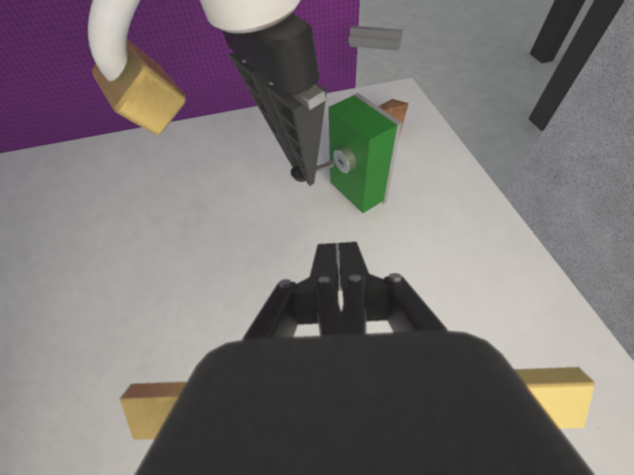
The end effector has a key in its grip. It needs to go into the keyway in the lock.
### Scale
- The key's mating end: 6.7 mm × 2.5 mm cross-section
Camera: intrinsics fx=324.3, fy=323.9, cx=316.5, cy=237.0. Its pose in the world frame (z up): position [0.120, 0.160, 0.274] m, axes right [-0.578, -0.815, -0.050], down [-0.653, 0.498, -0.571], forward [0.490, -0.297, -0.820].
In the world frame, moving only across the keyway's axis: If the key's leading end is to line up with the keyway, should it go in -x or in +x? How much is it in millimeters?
-x, 4 mm
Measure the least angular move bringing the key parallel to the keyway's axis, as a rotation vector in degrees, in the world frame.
[-12, 0, 0]
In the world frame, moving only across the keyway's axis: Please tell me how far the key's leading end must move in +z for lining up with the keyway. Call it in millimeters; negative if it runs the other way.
1
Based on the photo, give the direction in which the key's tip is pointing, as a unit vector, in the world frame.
[0.00, -0.98, -0.21]
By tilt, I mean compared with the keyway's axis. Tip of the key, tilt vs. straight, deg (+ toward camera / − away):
-9°
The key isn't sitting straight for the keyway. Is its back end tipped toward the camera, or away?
Toward
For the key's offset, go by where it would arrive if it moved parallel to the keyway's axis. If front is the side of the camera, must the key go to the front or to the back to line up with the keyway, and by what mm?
To the front, 4 mm.
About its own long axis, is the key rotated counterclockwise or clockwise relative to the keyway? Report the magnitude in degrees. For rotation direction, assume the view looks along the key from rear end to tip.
Unclear from this view: somewhere between 30° clockwise and 35° counterclockwise. I'd look again from closer, or from another side.
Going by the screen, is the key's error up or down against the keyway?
The error is up on the screen.
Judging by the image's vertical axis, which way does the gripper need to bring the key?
Down
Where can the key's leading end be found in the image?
(334, 162)
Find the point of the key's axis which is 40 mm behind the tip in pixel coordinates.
(298, 174)
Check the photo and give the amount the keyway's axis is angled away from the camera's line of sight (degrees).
63°
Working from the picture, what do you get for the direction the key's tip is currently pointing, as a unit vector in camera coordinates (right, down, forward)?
[0.81, -0.37, 0.46]
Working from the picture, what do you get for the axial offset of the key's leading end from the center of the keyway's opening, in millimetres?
5 mm
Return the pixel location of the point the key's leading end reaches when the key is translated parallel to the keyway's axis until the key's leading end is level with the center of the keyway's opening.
(337, 160)
